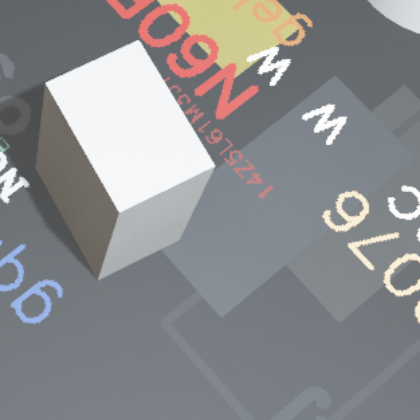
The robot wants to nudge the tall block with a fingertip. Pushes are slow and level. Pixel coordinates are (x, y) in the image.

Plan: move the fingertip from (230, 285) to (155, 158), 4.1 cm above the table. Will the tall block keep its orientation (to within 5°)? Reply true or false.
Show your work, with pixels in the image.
In the image, it goes mostly up.
The center of mass is at (117, 167). Projected to the push's height, it's at (118, 163).
The push's line passes right of the center of mass.
Pushing up, right of the center of mass, turns it counterclockwise.
Answer: false
